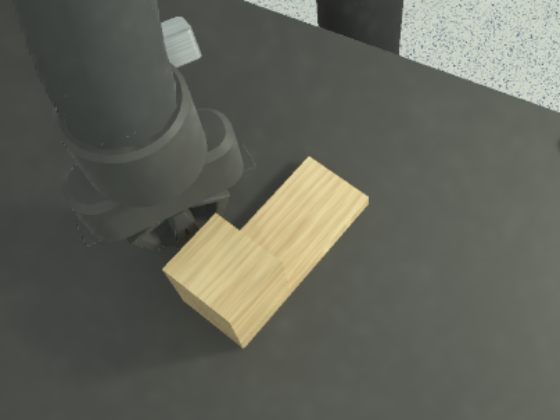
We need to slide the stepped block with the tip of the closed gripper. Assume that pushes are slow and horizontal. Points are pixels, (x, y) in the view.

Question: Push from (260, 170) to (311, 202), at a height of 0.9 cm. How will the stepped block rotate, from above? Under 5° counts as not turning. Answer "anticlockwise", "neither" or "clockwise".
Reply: clockwise
